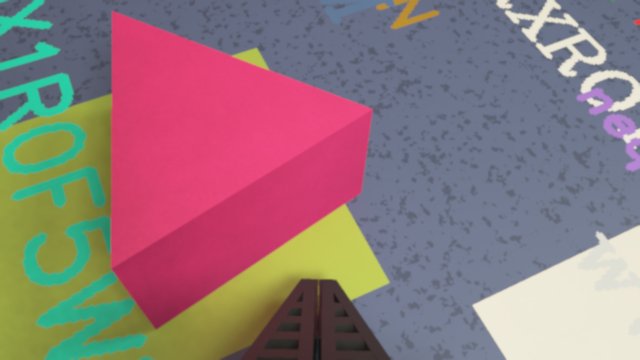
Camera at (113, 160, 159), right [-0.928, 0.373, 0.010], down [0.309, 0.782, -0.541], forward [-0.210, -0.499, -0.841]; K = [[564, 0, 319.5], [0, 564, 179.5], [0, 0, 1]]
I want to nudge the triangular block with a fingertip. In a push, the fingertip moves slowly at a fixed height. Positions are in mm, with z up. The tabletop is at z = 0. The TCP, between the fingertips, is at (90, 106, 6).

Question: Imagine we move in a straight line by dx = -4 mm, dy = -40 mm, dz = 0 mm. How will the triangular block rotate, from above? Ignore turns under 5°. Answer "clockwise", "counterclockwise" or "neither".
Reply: counterclockwise

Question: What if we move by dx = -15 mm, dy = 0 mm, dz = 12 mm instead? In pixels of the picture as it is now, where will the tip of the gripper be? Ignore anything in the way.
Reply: (368, 260)
